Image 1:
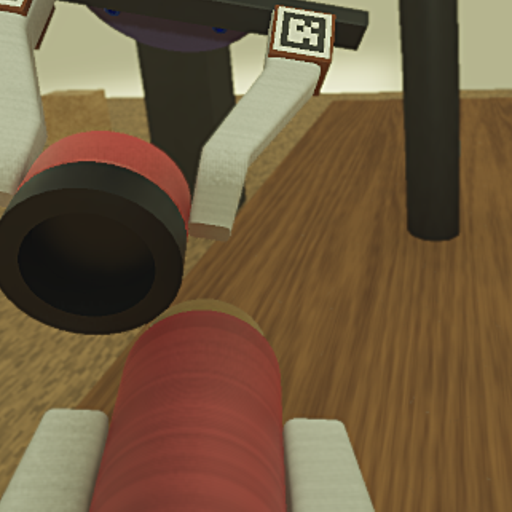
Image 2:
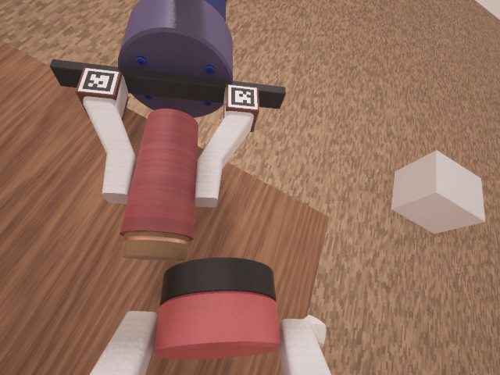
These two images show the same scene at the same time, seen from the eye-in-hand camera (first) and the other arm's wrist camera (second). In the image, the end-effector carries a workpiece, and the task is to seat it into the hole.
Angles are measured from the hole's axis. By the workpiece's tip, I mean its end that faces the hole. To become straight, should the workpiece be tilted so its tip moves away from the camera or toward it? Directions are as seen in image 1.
It should be tilted so its tip moves toward the camera.
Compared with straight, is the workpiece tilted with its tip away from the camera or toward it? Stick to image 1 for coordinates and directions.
It's tilted with its tip away from the camera.
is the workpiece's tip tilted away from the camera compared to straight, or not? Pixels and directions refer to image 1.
yes
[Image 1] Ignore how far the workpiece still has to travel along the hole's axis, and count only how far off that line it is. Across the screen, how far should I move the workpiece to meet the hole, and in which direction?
27 mm to the left
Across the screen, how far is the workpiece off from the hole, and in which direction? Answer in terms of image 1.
27 mm to the right
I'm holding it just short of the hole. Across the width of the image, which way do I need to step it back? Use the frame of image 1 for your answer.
To the left.
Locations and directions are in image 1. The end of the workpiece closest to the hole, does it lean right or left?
It leans right.
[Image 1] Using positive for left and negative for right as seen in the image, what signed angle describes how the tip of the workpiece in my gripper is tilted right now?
-4°
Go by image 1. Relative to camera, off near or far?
Far
